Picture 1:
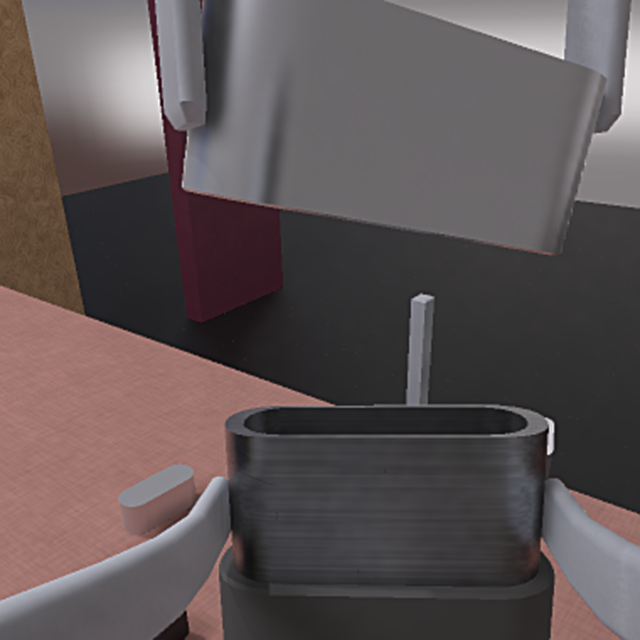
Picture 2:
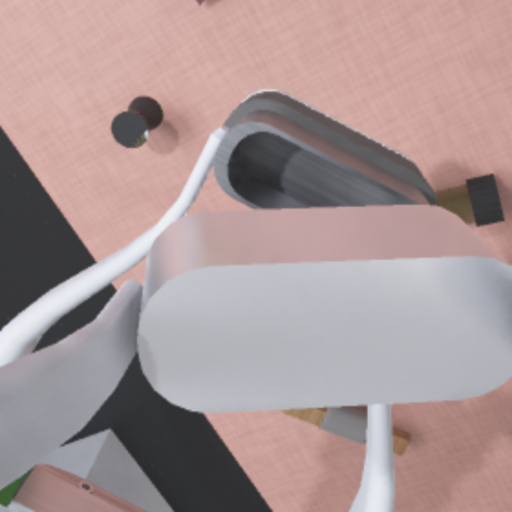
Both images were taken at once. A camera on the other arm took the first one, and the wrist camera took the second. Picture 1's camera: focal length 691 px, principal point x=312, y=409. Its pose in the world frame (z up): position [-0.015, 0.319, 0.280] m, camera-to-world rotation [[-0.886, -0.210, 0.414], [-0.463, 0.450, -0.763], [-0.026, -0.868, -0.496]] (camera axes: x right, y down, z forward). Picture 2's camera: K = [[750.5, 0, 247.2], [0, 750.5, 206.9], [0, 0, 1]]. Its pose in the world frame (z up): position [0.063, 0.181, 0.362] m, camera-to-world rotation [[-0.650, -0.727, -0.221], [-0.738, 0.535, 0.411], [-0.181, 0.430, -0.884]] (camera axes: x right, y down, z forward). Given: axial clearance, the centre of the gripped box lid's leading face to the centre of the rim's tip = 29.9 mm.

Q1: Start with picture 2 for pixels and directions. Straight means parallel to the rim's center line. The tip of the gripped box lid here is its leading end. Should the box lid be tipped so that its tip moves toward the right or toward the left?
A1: Its tip should move toward the right.
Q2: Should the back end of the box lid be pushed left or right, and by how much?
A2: Left, 10°
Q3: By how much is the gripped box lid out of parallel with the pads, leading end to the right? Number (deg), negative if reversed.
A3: -10
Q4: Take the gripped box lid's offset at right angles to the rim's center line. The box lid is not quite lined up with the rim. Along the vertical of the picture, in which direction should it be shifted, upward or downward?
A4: Upward
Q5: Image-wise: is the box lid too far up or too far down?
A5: Too far down
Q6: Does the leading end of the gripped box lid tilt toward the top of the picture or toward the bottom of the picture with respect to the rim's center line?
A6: up
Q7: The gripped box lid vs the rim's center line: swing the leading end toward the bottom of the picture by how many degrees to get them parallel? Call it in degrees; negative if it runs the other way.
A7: +5
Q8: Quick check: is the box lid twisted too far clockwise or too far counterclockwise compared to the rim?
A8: counterclockwise
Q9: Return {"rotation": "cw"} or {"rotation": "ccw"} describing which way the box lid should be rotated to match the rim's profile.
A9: {"rotation": "cw"}
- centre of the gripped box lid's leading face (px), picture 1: x=383, y=224
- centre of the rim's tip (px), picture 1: x=383, y=420
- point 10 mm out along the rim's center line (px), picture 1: x=383, y=357
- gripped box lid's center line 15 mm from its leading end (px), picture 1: x=405, y=108
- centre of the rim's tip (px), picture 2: x=328, y=202
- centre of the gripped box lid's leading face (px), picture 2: x=313, y=270
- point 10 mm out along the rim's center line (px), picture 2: x=328, y=214
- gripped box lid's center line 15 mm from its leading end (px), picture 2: x=329, y=310
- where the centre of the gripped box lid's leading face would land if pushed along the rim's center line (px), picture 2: x=314, y=225
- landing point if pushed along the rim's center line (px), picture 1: x=382, y=431
